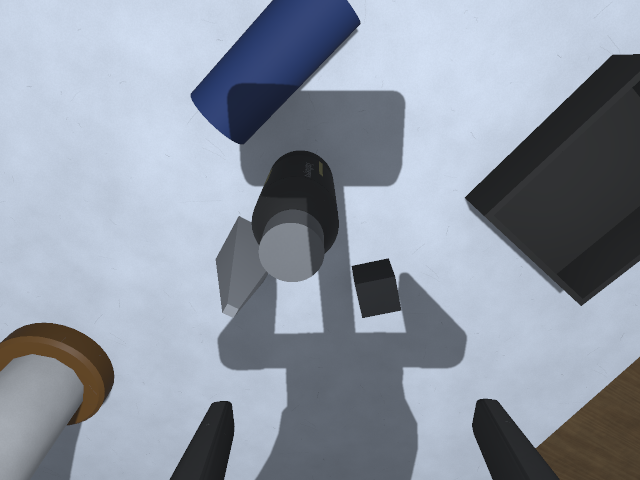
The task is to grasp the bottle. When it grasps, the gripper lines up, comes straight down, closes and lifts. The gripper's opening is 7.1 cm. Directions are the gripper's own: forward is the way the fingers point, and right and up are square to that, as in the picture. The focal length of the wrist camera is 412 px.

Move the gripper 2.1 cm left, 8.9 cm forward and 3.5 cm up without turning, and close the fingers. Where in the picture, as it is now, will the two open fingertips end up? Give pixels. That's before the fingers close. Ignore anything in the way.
(216, 204) and (371, 203)

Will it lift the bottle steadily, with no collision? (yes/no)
no

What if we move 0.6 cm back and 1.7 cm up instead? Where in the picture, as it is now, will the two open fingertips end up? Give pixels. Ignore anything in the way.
(223, 384) and (490, 382)

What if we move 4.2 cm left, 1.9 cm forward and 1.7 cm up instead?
(107, 331) and (329, 329)

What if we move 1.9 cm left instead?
(170, 416) and (410, 414)

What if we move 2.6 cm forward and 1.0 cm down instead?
(249, 380) and (445, 378)
